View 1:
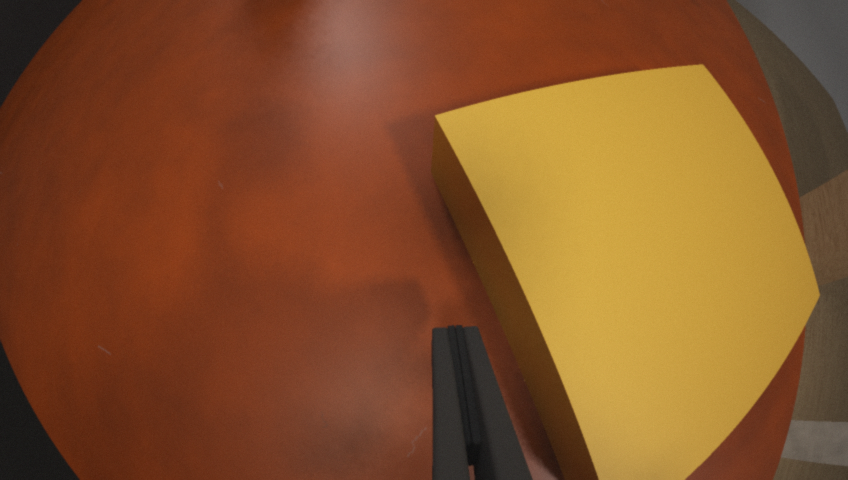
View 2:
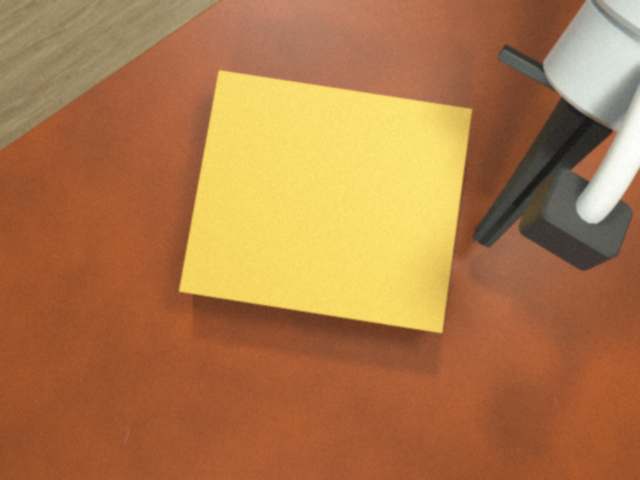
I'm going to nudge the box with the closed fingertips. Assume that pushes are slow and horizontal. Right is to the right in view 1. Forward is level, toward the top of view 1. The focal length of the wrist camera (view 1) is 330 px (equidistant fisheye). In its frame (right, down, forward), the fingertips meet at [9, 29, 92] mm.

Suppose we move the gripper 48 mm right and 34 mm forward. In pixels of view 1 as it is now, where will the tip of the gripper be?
[590, 228]

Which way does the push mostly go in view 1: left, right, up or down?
right

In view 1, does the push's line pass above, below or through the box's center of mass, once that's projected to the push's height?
Above it

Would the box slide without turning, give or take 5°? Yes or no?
No

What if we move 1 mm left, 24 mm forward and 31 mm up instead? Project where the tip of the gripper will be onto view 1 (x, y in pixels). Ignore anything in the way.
[460, 222]

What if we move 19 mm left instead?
[389, 339]
